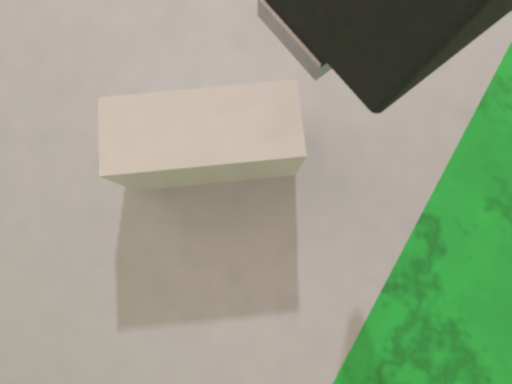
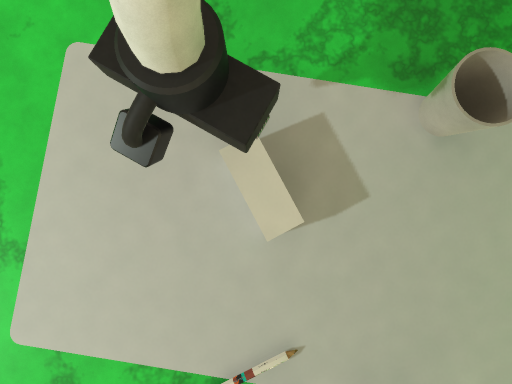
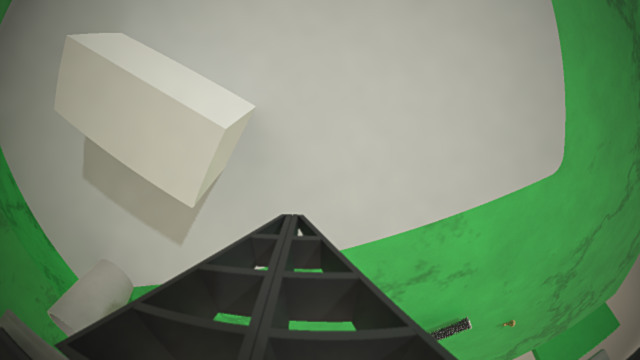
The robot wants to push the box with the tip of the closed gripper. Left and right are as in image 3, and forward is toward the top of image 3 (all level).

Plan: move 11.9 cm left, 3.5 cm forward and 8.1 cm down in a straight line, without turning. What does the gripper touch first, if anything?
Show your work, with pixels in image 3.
Path of the gripper's tip: (292, 221) to (137, 99)
Height above the table: 6.9 cm to -1.1 cm
After 4.3 cm, a finger hits the box at (208, 168).
Answer: The box
